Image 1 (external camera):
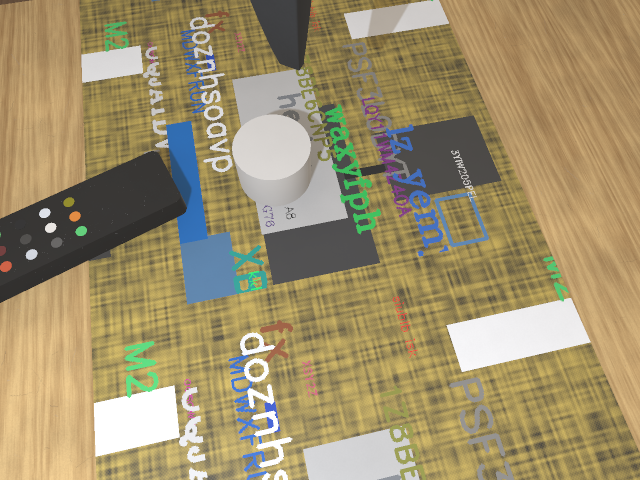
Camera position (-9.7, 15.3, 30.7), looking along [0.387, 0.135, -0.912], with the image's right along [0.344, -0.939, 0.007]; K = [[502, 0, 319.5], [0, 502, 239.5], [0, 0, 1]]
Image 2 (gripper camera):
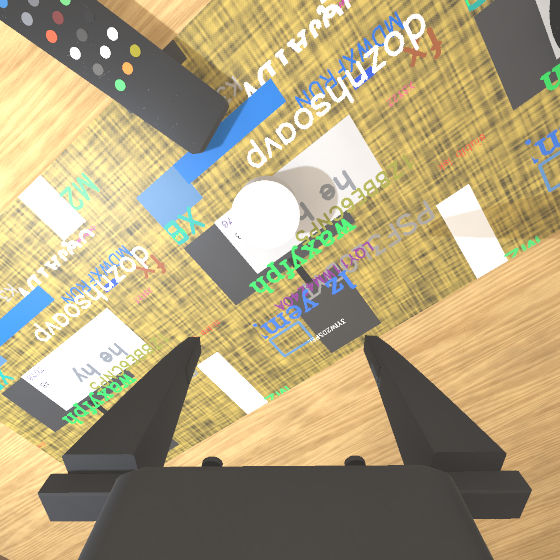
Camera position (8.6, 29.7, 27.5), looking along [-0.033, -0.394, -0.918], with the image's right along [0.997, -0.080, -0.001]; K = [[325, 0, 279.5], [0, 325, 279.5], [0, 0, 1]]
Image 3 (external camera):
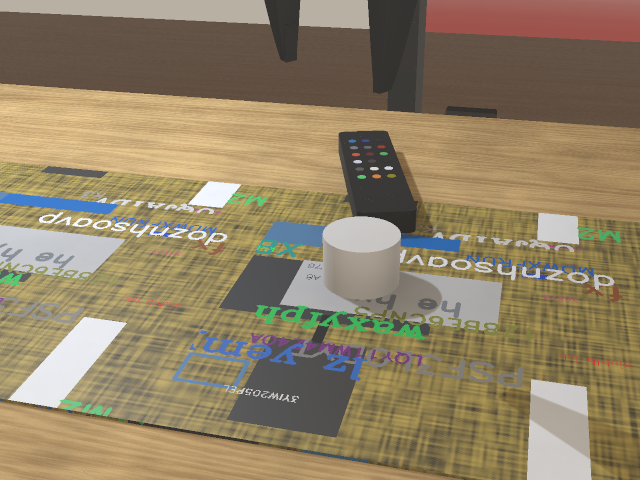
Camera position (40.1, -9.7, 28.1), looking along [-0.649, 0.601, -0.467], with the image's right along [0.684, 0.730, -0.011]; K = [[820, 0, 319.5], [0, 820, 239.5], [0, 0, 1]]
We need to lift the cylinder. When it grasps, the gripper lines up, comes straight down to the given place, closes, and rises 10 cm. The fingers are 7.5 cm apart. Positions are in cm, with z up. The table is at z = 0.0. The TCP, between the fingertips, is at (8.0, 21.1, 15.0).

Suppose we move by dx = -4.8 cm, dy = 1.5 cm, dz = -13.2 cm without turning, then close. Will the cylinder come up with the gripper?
No

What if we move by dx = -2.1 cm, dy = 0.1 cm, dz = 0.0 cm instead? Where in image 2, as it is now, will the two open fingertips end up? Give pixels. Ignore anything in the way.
(155, 344) and (318, 343)

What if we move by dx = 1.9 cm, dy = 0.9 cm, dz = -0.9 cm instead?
(241, 315) and (400, 313)
